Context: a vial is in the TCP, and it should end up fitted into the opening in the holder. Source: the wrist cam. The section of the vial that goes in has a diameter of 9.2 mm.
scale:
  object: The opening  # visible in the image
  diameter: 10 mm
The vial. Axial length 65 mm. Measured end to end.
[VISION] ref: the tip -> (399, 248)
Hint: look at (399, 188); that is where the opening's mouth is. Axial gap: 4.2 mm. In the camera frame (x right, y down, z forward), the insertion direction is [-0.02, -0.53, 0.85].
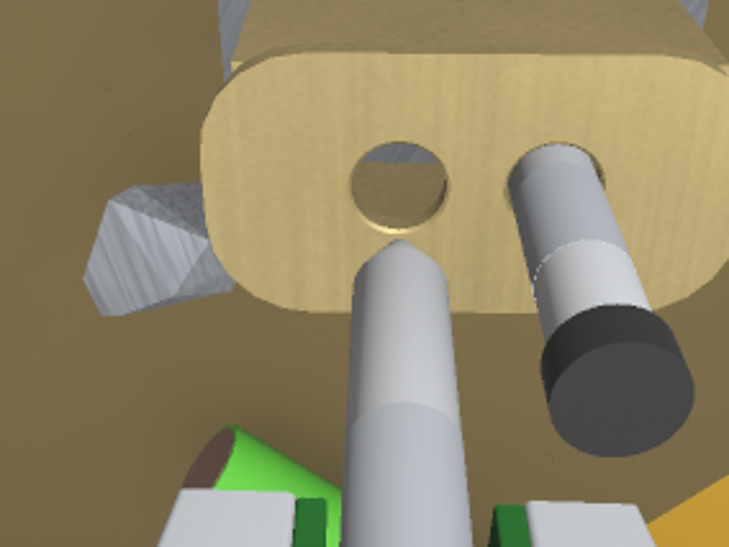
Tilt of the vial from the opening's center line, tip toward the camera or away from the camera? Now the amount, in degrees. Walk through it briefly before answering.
If it were straight, the vial would be seen about 29° from end-on
It's seen about 29° from end-on
Its back end leans 29 - 29 = 0°
Final answer: 0°
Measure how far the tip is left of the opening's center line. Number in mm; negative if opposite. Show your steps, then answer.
Tip at (399, 248), opening at (399, 188)
Gap along the axis ≈ 4.2 mm
Pushed straight in, it lands at (398, 228)
Its miss has a component of 2.1 px left
Scale that way ≈ 9.5 px/mm
Offset = 2.1 / 9.5 = 0.2 mm
Final answer: +0.2
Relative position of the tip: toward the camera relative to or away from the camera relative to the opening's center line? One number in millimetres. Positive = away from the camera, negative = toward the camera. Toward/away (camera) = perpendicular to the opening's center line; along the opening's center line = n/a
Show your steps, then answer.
Tip at (399, 248), opening at (399, 188)
Gap along the axis ≈ 4.2 mm
Pushed straight in, it lands at (398, 228)
Its miss has a component of 40.0 px away from the camera
Scale that way ≈ 8.47 px/mm
Offset = 40.0 / 8.47 = 4.7 mm
Final answer: +4.7
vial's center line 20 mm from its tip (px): (401, 360)
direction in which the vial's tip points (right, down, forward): [-0.01, -0.53, 0.85]
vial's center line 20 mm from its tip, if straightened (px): (403, 360)
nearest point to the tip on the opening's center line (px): (399, 207)
